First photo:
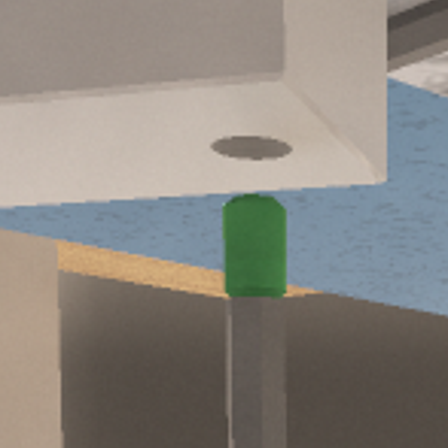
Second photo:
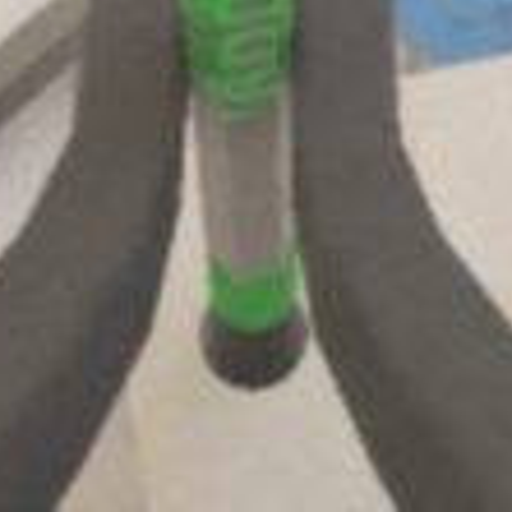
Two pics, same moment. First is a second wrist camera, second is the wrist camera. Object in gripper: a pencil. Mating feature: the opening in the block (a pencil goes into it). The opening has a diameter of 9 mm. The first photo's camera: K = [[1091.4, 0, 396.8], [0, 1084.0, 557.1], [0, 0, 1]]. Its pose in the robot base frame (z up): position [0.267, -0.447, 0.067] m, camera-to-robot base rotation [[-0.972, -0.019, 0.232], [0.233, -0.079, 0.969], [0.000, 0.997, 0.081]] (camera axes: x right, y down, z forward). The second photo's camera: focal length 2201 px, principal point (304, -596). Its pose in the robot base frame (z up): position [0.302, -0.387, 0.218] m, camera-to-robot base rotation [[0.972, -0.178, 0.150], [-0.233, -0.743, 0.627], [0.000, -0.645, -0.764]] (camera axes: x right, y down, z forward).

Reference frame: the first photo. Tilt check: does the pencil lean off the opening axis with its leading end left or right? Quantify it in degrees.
0°
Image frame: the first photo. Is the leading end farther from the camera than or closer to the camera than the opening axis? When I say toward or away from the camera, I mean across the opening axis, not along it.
farther
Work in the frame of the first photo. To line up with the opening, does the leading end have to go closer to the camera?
yes
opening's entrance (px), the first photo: (251, 148)
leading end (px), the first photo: (254, 199)
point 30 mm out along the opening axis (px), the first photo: (254, 418)
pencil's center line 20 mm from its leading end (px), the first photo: (256, 376)
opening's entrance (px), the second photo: (253, 333)
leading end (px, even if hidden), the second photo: (253, 287)
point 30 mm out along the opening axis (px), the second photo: (246, 198)
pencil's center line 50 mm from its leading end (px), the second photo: (239, 20)
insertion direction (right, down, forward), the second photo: [0.00, 0.64, 0.76]
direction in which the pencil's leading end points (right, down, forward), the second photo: [0.00, 0.64, 0.76]
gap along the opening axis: 5 mm
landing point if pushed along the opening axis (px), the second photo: (254, 308)
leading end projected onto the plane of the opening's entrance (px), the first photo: (253, 153)
